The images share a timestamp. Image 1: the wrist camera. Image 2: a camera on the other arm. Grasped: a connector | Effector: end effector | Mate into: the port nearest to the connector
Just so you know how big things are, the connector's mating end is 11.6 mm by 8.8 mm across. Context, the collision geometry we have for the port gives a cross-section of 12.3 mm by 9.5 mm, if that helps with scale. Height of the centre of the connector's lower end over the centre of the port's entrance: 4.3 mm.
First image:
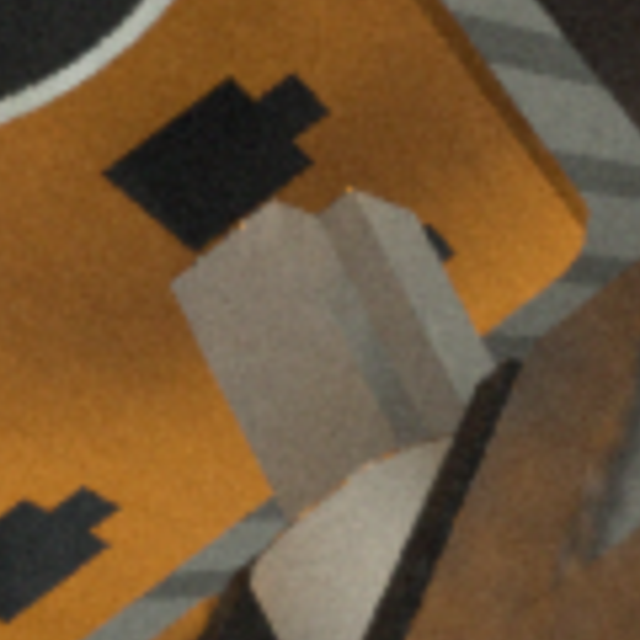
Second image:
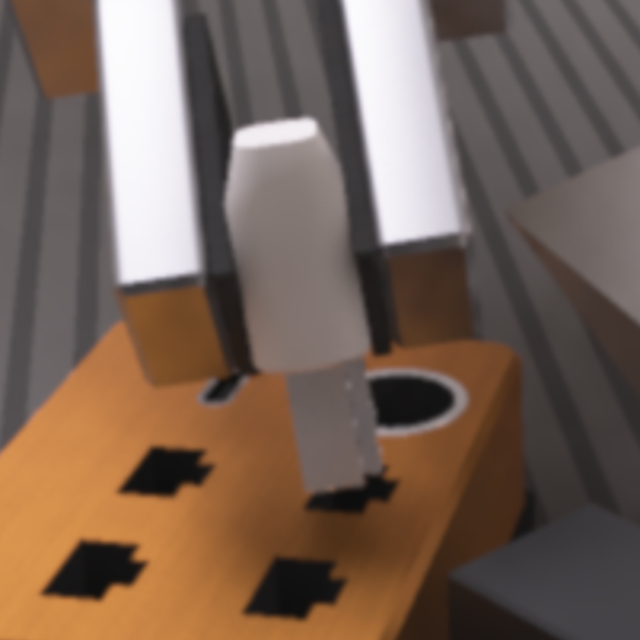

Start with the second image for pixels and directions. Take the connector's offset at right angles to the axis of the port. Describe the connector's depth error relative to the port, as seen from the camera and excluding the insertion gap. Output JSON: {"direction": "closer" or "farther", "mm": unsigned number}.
{"direction": "closer", "mm": 4.3}
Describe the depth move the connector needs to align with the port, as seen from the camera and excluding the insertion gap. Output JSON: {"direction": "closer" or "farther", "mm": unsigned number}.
{"direction": "farther", "mm": 4.3}
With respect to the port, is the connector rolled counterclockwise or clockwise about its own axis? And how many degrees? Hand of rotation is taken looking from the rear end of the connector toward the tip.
17 degrees counterclockwise
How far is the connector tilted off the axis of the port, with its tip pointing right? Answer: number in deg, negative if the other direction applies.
+6
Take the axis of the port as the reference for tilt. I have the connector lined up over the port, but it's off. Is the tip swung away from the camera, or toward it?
Toward the camera.
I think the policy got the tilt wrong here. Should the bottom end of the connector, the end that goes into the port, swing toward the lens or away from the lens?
away
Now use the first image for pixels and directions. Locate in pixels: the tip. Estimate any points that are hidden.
(297, 266)
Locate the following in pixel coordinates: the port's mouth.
(212, 168)
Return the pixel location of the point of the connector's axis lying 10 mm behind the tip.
(384, 436)
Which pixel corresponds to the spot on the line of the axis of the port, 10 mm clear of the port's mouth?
(336, 332)
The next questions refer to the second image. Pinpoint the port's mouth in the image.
(346, 487)
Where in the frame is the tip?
(334, 473)
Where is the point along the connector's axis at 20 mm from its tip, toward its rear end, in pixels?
(305, 307)
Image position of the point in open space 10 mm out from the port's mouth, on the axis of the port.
(342, 411)
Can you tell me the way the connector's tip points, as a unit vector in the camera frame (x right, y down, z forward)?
[0.12, 0.94, 0.32]
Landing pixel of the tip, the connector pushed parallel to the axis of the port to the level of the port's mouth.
(336, 505)
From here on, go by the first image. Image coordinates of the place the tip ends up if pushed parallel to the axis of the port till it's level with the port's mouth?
(245, 197)
